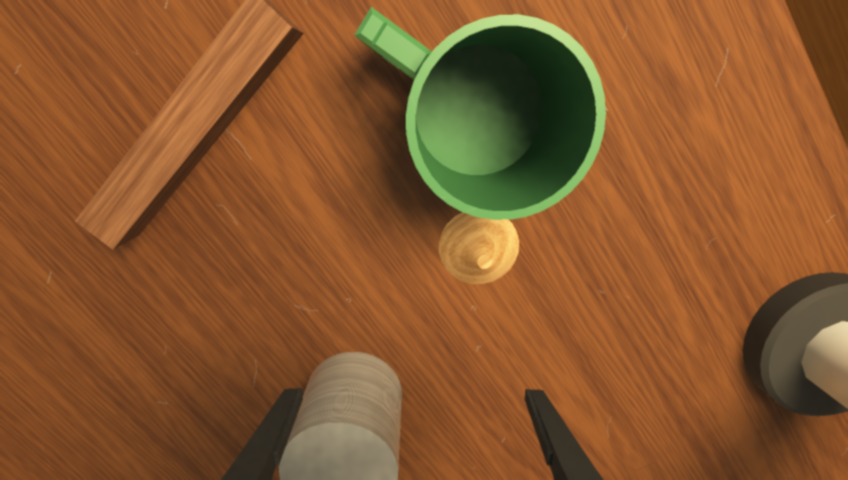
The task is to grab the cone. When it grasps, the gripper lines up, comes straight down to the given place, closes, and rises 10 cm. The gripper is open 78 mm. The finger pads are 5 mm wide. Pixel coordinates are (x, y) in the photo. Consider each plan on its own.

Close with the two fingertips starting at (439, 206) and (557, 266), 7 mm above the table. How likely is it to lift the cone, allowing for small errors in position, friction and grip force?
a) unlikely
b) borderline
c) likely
a

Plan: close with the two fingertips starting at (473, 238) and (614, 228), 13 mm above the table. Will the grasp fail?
Yes.
